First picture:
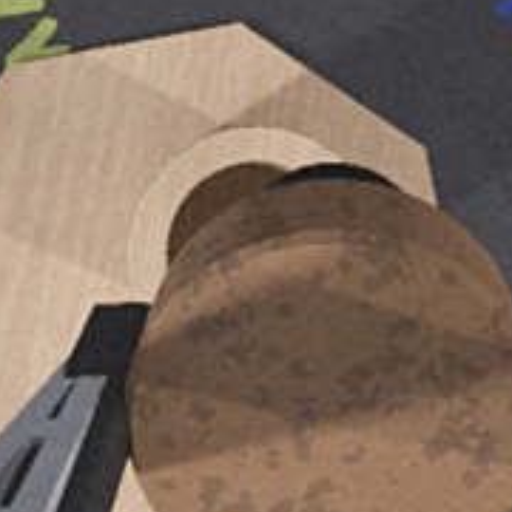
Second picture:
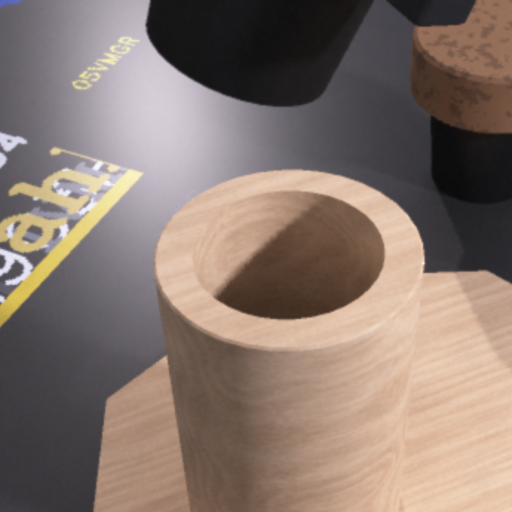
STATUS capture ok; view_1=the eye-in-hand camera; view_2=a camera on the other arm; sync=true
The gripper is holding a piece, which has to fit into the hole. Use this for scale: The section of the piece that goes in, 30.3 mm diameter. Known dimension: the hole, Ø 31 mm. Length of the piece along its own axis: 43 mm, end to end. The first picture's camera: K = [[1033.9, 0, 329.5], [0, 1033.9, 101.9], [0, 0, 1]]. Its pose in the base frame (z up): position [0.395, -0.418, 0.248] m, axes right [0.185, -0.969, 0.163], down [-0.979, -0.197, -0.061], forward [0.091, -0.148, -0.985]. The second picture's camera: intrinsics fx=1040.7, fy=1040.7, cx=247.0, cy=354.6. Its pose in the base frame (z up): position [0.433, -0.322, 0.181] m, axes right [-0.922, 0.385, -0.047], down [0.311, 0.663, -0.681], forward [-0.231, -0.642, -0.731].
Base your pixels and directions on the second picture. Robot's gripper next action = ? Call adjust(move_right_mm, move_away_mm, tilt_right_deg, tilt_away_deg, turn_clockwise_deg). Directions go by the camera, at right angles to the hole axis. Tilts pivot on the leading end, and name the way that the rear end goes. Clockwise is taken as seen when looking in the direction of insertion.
adjust(6.1, -4.8, -21, -3, 0)
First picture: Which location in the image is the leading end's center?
[332, 251]
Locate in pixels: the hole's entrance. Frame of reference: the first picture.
[257, 251]
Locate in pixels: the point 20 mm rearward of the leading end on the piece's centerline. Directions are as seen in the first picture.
[332, 319]
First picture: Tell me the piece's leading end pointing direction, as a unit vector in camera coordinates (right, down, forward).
[0.00, -0.27, 0.96]
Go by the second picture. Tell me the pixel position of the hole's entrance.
[287, 251]
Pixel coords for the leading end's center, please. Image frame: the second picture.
[238, 51]
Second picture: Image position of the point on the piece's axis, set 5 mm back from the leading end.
[249, 18]
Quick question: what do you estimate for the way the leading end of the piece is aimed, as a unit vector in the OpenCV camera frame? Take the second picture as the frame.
[-0.32, 0.69, 0.65]
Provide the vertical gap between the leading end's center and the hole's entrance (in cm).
3.3 cm
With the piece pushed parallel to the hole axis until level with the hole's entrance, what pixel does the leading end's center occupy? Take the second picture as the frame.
[249, 233]
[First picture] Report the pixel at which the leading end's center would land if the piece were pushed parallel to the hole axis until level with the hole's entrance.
[300, 235]
